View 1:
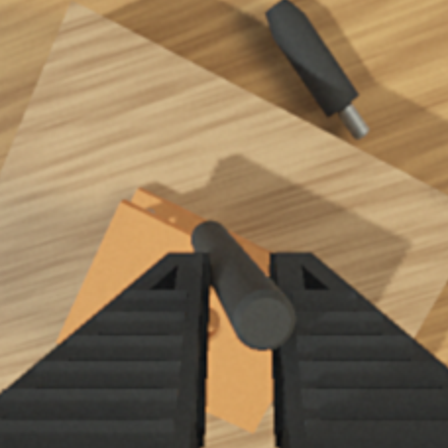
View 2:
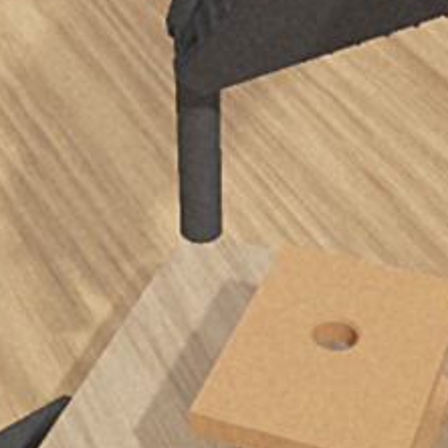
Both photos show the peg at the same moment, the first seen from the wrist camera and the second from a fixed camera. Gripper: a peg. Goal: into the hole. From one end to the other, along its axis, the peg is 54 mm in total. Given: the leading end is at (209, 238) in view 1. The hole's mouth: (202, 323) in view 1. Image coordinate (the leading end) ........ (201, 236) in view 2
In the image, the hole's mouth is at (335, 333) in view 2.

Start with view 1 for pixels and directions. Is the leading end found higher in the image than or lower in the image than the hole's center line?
higher
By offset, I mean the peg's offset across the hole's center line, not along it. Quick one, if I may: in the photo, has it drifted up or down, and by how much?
Up, 24.7 mm
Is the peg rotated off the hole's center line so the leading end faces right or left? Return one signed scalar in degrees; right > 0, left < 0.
-10
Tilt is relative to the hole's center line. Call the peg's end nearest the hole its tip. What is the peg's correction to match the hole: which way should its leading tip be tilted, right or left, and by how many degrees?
Right, 10 degrees
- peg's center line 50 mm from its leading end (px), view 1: (258, 312)
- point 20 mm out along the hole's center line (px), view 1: (197, 354)
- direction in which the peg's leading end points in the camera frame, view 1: [-0.17, -0.21, 0.96]
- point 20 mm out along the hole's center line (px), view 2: (342, 245)
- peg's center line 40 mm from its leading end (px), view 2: (195, 14)
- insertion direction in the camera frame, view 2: [0.01, 0.80, 0.60]
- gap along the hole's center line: 21.7 mm
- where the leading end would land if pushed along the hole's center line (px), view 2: (201, 331)
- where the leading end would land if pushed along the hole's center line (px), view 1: (213, 220)
